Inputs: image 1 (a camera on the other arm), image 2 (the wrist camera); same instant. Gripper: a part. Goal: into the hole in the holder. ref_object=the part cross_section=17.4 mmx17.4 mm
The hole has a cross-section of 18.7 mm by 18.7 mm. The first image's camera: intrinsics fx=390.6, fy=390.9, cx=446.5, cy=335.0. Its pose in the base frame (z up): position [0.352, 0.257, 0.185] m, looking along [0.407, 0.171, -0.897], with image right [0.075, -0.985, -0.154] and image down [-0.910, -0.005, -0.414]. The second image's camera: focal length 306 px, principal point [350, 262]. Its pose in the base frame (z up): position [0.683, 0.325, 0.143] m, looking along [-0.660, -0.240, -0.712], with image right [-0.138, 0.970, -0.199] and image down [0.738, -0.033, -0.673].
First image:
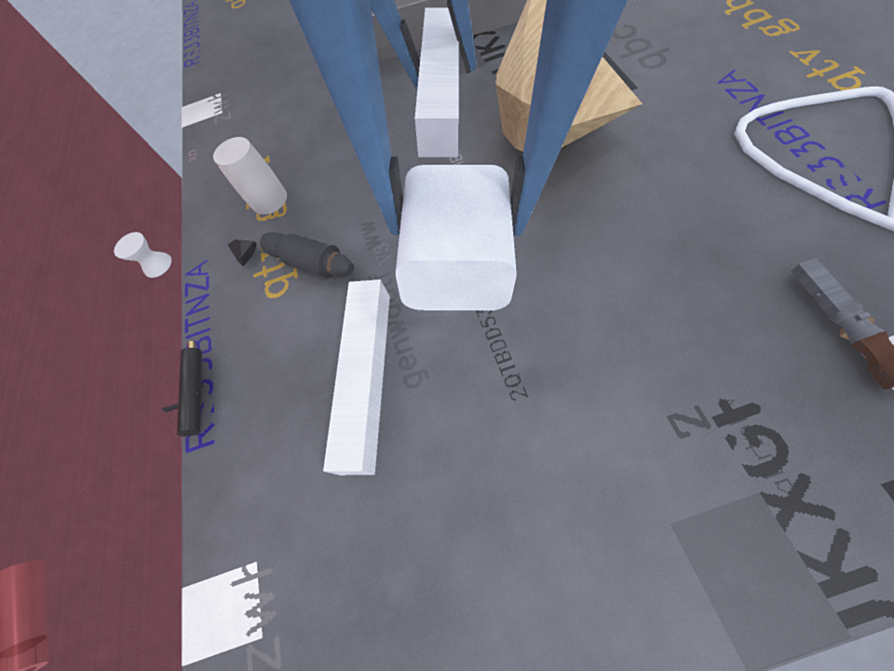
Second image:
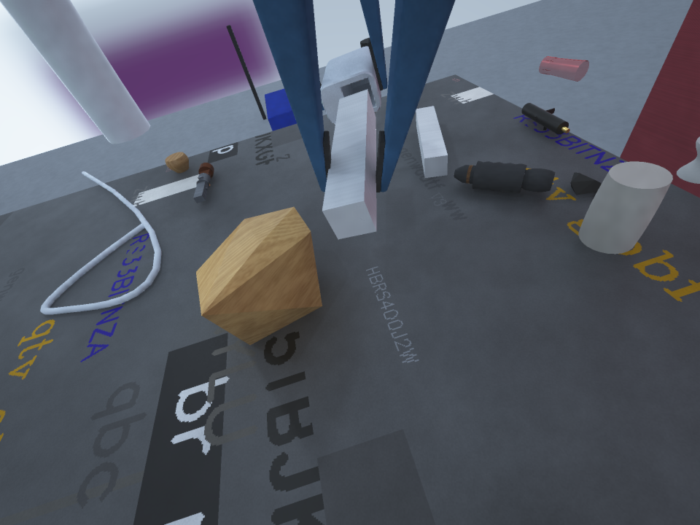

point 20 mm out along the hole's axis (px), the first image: [442, 160]
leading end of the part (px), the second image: [358, 108]
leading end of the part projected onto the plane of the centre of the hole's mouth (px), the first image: [435, 183]
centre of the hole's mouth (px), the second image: [358, 97]
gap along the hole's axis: 27 mm
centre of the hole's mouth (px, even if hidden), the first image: [441, 194]
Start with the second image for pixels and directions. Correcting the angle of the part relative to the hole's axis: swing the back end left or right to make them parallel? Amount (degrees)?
0°
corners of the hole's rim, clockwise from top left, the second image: [340, 87], [368, 78], [376, 106], [350, 114]
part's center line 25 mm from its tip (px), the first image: [439, 103]
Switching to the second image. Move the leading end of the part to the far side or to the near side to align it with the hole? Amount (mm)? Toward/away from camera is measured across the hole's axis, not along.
6 mm to the far side
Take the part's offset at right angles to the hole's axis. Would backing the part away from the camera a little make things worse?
No
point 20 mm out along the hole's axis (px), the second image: [357, 111]
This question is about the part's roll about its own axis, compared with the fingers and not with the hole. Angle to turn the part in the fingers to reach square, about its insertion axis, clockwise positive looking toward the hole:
+19°
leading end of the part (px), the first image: [437, 138]
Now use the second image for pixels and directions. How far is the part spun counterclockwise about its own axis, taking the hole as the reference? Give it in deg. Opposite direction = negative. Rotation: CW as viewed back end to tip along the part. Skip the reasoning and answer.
0
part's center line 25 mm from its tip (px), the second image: [356, 130]
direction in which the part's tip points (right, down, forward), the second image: [0.05, -0.79, 0.61]
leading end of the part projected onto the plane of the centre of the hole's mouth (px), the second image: [359, 88]
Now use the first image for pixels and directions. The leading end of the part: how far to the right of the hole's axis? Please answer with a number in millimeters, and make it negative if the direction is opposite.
-3
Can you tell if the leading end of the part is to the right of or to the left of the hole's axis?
left
